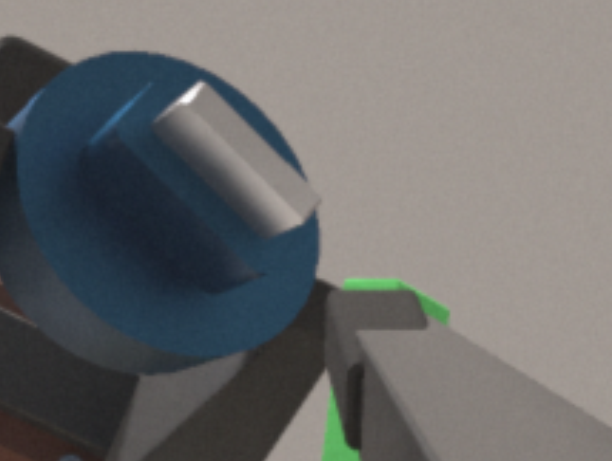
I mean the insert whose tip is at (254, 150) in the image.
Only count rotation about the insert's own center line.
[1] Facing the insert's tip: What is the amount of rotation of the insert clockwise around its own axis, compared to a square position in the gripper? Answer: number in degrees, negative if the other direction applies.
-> 19

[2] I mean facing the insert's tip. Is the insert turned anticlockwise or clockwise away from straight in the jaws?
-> Clockwise

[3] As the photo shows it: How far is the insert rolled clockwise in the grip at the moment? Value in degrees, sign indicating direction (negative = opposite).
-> 19

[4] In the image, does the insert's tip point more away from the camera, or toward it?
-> Toward

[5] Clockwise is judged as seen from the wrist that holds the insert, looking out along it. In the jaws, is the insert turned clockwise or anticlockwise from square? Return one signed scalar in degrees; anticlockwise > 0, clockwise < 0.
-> 19
